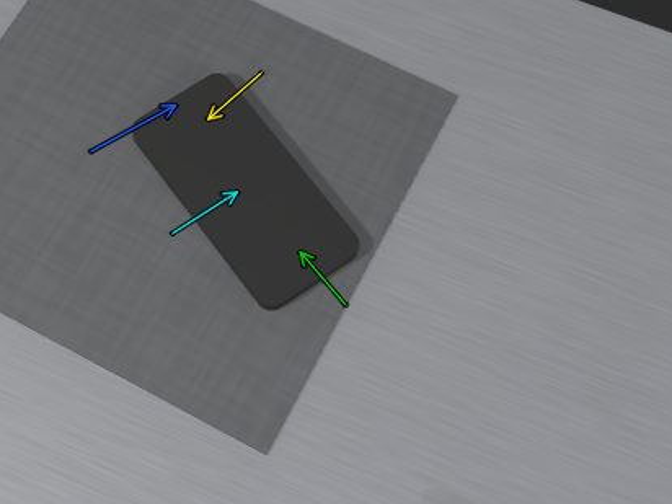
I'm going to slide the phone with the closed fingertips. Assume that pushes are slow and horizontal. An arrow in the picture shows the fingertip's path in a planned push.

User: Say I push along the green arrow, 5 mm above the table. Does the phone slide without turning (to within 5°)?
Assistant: Yes.
